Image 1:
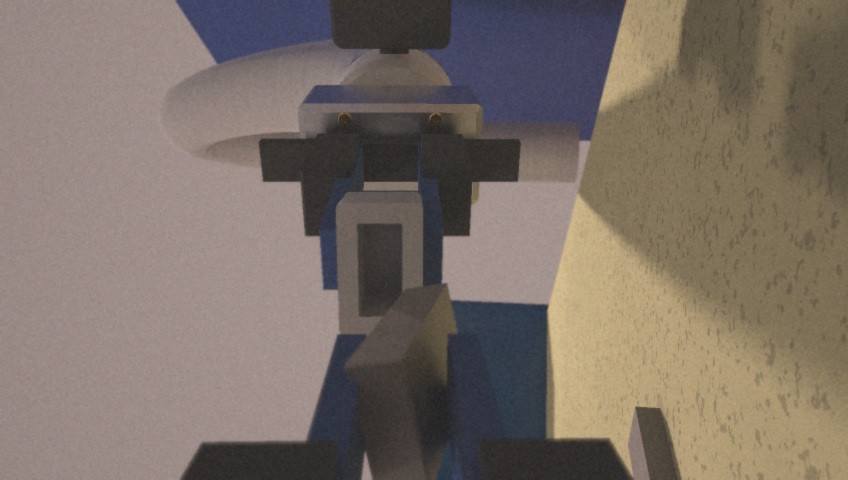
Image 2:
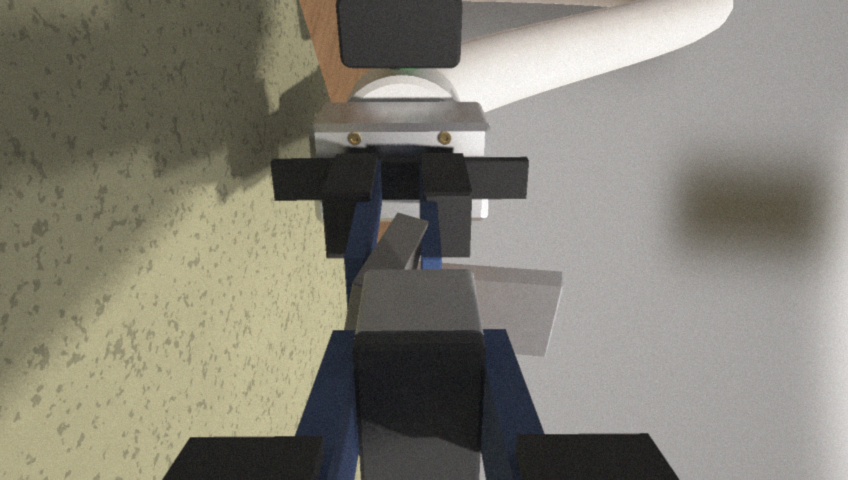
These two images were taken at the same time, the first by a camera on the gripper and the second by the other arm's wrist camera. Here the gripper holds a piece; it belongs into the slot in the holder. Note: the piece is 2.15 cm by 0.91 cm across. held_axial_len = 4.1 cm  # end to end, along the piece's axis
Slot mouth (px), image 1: (380, 270)
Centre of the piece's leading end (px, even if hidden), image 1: (436, 333)
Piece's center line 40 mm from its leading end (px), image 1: (389, 426)
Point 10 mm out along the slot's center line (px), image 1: (378, 282)
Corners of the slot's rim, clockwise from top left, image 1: (357, 223), (402, 223), (402, 316), (358, 316)
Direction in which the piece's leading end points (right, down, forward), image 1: [0.20, -0.21, 0.96]
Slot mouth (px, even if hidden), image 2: (419, 342)
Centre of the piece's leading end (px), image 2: (363, 327)
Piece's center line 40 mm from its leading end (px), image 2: (405, 250)
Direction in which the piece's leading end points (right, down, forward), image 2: [-0.21, 0.43, -0.88]
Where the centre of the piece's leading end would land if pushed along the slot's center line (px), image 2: (356, 378)
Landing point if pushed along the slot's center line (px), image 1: (433, 306)
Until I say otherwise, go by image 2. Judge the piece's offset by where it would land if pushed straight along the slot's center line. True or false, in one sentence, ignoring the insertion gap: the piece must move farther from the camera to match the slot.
False, it must not move farther from the camera.
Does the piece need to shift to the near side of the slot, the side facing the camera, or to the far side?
near
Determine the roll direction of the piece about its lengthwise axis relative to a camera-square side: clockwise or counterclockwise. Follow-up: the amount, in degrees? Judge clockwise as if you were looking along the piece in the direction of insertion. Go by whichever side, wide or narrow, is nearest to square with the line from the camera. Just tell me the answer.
Clockwise, 14°
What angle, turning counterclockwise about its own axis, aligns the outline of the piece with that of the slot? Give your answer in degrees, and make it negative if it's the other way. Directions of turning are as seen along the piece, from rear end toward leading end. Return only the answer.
-12
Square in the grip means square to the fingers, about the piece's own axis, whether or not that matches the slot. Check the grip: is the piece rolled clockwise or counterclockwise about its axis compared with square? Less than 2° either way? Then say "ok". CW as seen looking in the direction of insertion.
Counterclockwise
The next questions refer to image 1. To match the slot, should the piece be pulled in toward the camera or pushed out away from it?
Pulled in
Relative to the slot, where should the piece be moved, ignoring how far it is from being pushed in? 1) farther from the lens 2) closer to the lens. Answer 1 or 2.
2
